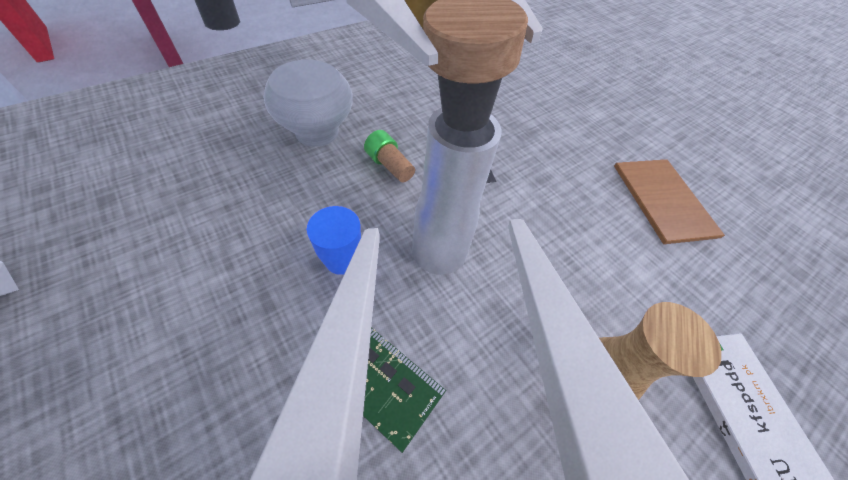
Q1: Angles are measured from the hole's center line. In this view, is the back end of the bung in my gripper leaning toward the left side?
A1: Yes

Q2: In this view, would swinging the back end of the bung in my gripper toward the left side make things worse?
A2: Yes

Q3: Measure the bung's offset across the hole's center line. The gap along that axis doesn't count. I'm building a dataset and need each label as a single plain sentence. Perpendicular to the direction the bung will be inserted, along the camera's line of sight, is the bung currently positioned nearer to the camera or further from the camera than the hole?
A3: It is positioned further from the camera.
